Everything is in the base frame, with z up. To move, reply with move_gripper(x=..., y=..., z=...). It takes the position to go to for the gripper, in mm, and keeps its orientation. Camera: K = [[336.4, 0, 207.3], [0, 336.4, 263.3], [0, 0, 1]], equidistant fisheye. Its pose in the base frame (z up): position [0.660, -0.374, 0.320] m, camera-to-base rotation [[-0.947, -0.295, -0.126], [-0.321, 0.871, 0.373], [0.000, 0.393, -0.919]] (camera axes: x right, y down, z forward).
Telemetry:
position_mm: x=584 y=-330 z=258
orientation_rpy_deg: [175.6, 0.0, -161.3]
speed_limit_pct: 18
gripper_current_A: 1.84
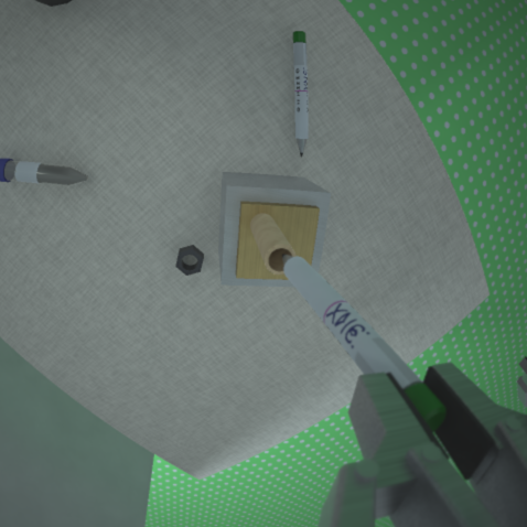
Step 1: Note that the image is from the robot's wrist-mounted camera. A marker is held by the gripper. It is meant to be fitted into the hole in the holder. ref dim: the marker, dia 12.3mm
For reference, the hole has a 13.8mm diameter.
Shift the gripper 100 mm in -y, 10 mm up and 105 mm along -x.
move_gripper(x=479, y=-430, z=268)
